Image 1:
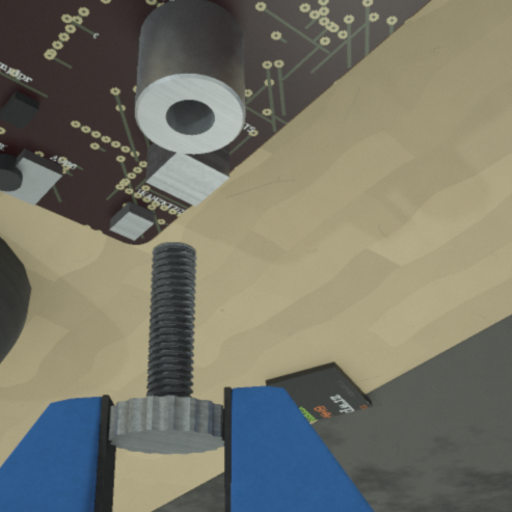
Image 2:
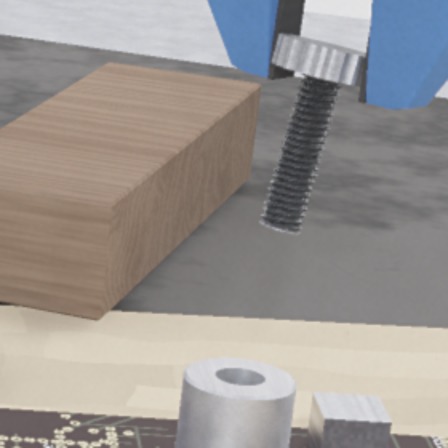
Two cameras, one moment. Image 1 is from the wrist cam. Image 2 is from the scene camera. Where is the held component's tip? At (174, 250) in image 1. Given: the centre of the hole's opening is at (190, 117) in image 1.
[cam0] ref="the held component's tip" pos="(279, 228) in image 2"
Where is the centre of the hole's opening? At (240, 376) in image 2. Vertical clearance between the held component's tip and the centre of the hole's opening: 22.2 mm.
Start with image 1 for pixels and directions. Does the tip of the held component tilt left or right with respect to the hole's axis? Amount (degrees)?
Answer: 0 degrees
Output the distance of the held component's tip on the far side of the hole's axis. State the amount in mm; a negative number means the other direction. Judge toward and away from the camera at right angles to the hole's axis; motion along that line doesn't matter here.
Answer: 2
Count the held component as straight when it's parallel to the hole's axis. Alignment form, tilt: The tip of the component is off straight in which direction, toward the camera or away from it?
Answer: The tip is off straight by 12° toward the camera.
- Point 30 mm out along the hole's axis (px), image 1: (186, 290)
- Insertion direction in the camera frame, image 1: [-0.04, -0.85, 0.53]
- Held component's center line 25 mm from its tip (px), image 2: (329, 52)
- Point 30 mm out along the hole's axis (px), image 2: (265, 173)
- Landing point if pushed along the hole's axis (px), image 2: (259, 378)
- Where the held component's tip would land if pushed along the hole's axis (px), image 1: (178, 128)
